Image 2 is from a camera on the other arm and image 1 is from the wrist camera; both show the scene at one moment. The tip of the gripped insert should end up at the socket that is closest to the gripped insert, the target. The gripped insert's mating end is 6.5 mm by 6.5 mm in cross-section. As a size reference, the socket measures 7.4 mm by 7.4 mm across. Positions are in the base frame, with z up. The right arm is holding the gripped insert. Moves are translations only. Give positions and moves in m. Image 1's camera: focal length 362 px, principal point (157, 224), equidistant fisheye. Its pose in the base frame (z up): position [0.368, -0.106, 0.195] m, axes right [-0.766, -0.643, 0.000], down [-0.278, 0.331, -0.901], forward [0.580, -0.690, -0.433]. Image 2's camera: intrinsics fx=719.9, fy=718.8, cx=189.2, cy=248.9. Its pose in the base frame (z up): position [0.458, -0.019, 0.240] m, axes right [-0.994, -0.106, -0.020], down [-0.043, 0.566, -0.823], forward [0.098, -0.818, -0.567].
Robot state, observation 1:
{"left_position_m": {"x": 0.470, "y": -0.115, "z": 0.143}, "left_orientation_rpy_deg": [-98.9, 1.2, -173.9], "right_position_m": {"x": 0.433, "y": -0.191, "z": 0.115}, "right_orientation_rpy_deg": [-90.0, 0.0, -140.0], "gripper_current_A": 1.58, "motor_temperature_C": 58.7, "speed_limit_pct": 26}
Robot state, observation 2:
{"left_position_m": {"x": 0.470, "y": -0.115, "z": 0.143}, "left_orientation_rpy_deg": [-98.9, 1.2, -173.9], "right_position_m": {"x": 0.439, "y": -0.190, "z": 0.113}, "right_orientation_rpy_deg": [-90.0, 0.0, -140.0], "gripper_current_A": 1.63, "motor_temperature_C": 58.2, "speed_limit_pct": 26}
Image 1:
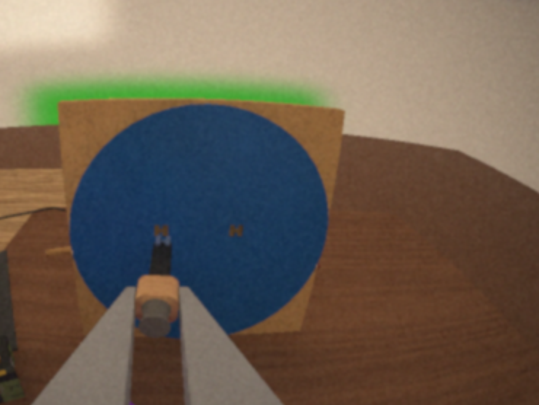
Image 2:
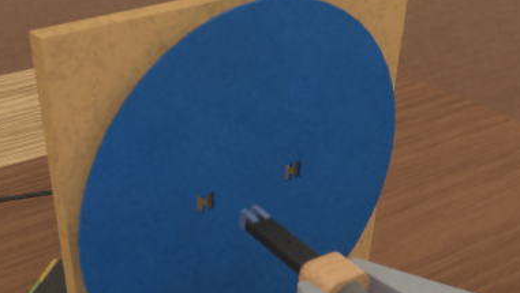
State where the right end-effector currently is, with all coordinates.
{"x": 0.439, "y": -0.190, "z": 0.113}
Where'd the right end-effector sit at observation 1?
{"x": 0.433, "y": -0.191, "z": 0.115}
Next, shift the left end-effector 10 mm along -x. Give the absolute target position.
{"x": 0.460, "y": -0.115, "z": 0.143}
